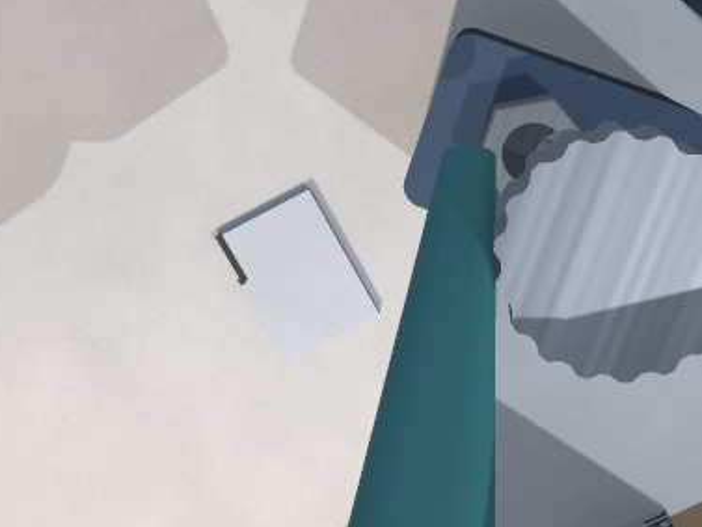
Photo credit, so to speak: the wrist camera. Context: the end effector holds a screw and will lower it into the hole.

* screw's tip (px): (566, 161)
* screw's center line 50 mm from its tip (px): (611, 240)
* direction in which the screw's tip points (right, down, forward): [0.01, -0.21, 0.98]

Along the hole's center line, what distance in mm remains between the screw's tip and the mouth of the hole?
Hard to tell from nearly end-on: probably 7 to 25 mm. A look from the side would help.
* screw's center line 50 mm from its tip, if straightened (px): (609, 240)
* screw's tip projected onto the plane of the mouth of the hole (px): (555, 142)

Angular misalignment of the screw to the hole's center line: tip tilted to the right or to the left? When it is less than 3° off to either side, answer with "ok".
ok

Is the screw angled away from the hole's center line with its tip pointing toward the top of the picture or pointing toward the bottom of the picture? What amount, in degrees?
0°

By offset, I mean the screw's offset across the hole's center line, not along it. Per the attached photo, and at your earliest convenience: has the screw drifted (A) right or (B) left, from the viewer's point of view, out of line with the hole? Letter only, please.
A

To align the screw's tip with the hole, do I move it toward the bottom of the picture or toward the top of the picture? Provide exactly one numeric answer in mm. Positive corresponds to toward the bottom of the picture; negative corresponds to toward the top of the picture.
2.1

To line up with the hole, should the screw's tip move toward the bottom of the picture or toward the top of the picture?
down
